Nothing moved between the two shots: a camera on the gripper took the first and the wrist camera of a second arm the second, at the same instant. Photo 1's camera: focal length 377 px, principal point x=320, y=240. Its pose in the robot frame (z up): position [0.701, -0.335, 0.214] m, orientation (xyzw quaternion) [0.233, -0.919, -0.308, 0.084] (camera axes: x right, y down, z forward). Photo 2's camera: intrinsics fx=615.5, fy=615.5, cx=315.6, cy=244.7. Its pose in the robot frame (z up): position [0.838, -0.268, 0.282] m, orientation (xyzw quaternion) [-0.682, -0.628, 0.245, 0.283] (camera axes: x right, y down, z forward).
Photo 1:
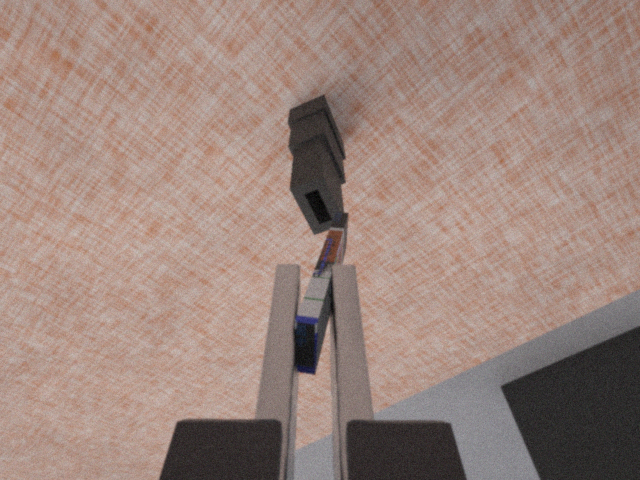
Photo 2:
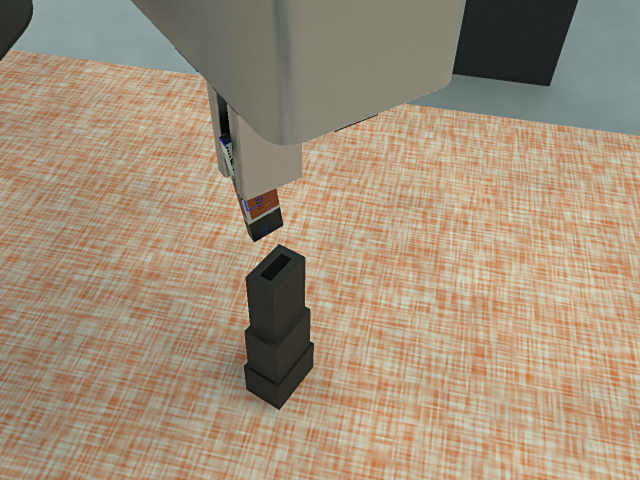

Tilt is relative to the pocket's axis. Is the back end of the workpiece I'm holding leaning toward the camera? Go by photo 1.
Yes.
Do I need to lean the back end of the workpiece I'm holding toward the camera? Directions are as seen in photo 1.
No.
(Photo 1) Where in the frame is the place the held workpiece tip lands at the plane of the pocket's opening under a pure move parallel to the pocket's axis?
x=339, y=208
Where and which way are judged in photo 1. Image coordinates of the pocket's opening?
x=318, y=207
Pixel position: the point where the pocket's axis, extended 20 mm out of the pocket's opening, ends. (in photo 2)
x=274, y=233
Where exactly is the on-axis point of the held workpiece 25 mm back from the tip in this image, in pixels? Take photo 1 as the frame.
x=331, y=262
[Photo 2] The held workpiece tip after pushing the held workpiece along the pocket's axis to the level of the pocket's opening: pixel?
x=267, y=254
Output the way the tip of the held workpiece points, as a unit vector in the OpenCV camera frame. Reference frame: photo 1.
[0.17, -0.42, 0.89]
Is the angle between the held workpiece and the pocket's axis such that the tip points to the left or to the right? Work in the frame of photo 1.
Right
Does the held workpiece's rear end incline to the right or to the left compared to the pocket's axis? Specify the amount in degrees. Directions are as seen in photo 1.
9.6 degrees left
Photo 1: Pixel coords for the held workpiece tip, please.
x=341, y=230
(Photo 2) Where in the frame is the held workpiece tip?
x=266, y=230
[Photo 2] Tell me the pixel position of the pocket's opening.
x=275, y=267
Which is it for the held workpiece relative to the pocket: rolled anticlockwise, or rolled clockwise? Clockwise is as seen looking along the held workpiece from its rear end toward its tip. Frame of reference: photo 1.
Clockwise
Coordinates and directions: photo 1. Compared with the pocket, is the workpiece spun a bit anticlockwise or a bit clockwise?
clockwise
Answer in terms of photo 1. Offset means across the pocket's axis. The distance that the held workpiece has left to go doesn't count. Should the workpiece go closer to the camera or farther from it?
Closer
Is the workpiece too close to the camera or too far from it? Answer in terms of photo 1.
Too far
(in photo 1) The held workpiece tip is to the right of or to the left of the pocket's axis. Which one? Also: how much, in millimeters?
8 mm right
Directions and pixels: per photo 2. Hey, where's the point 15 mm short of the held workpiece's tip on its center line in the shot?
x=261, y=211
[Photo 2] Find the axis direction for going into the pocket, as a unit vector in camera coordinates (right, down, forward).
[-0.02, 0.69, 0.72]
